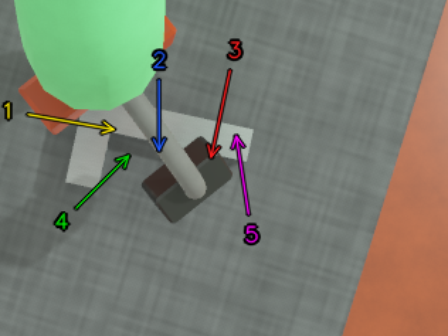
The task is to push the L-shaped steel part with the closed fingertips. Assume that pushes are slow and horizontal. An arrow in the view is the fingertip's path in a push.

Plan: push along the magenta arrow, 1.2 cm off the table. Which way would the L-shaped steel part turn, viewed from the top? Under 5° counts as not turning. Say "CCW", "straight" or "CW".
CCW
